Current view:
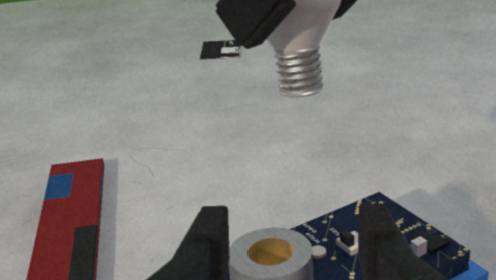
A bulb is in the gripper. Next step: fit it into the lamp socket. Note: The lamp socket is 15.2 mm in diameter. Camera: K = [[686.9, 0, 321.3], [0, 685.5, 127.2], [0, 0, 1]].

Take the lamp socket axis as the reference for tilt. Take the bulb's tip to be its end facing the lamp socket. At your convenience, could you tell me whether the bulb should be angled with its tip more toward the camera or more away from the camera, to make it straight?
Away
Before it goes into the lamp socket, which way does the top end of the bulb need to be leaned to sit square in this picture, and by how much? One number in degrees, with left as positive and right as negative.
-3°
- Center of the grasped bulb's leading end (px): x=300, y=90
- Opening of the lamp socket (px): x=270, y=251
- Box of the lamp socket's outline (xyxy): [247, 238, 292, 265]
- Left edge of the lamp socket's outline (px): x=247, y=252
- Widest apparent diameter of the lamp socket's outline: 45 px
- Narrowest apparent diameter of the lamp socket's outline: 27 px
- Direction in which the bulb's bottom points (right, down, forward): [0.09, 0.94, 0.34]
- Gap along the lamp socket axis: 57 mm
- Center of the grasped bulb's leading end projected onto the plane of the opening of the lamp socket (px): x=306, y=246
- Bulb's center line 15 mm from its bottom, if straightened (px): x=298, y=43
